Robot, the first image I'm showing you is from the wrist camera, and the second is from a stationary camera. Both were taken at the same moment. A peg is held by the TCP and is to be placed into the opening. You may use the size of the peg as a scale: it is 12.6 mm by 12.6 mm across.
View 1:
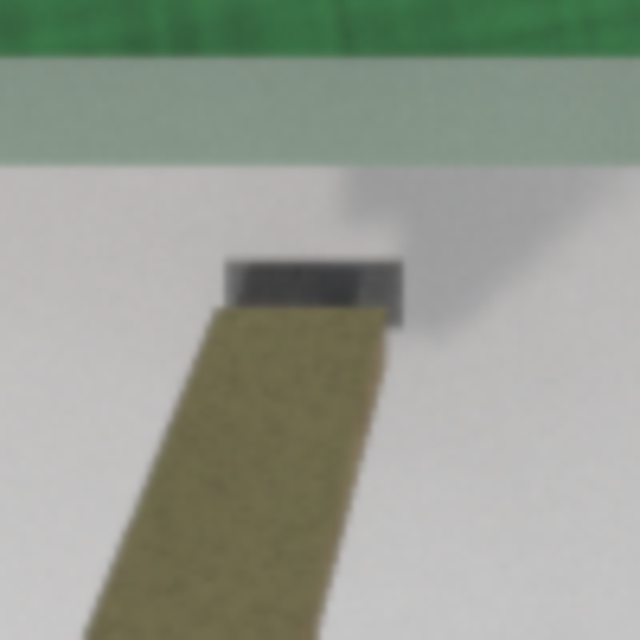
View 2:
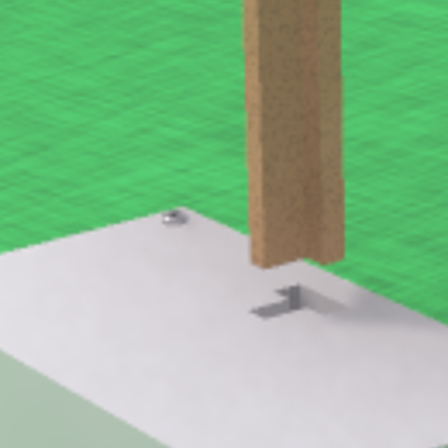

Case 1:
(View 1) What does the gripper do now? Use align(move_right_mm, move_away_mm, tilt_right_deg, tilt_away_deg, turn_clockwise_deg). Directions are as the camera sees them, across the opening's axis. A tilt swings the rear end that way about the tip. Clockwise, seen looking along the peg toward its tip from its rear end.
align(0.0, 0.0, 0, 0, 0)
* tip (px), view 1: (300,393)
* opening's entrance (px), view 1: (314,349)
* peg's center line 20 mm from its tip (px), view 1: (262,514)
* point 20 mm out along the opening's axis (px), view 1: (279,461)
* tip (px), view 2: (289,258)
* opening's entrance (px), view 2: (290,305)
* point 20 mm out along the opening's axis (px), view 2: (288,188)
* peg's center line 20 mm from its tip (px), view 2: (286,140)
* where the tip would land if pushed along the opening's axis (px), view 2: (290,305)
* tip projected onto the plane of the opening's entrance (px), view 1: (314,350)
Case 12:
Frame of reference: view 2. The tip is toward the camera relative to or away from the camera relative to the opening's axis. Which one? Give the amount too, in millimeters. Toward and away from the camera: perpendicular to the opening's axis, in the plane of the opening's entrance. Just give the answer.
0 mm
